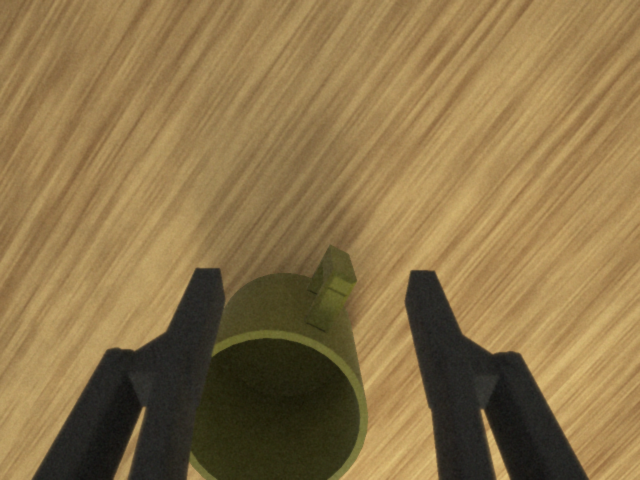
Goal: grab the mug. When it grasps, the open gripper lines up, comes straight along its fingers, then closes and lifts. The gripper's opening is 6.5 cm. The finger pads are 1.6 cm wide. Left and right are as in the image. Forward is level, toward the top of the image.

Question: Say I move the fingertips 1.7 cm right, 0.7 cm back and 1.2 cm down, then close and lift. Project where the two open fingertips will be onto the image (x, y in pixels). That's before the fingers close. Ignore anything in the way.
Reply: (276, 293) and (444, 294)

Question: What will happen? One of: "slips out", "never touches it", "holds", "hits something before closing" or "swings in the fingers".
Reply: never touches it

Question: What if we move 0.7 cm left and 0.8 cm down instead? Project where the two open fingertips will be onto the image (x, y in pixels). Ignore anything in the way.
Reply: (209, 278) and (385, 280)

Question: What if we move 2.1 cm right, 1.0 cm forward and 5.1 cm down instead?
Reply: (291, 229) and (430, 231)

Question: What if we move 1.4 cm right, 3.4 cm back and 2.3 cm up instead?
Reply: (255, 410) and (460, 412)

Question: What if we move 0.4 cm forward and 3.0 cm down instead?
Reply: (238, 252) and (392, 254)
